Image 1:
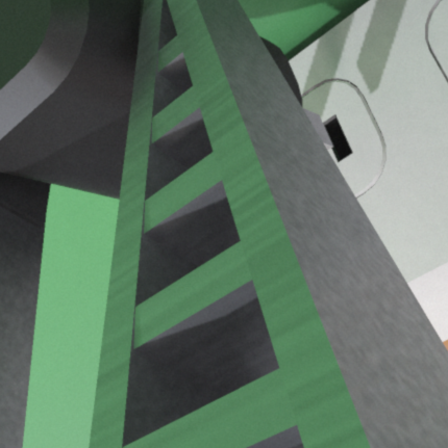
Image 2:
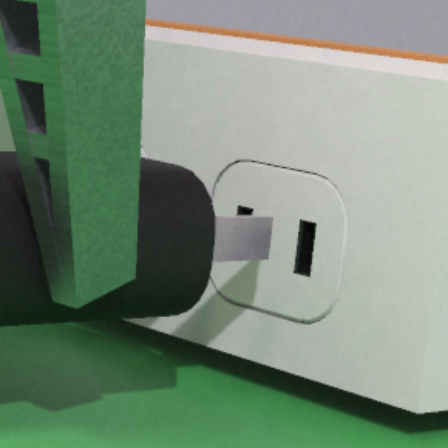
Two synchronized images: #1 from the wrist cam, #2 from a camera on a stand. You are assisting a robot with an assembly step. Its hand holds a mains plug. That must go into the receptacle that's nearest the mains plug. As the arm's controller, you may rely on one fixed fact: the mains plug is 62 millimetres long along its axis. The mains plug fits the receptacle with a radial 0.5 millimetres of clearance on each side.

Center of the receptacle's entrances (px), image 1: (308, 157)
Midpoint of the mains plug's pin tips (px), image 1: (294, 153)
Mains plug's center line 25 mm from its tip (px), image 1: (195, 118)
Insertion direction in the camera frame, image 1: [0.71, 0.26, 0.66]
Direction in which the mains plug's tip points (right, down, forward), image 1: [0.71, 0.26, 0.66]
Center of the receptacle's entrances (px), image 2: (273, 240)
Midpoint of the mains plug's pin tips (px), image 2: (237, 229)
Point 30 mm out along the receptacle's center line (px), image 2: (123, 245)
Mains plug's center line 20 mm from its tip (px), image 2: (137, 232)
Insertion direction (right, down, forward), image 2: [0.82, -0.01, 0.57]
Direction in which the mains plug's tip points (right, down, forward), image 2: [0.82, -0.01, 0.57]
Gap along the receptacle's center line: 6.6 mm
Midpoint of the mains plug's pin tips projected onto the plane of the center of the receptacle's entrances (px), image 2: (268, 228)
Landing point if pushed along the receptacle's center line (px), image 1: (316, 161)
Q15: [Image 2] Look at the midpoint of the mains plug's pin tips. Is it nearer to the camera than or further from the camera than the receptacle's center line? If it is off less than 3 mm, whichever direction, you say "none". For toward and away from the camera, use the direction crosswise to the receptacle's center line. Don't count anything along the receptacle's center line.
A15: none
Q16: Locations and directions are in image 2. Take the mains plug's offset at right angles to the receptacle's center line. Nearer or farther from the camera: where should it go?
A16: nearer
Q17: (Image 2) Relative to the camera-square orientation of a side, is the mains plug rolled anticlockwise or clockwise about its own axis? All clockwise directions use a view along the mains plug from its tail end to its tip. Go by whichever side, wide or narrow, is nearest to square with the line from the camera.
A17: Clockwise
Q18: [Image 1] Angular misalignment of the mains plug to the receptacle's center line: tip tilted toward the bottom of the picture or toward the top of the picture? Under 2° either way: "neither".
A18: neither
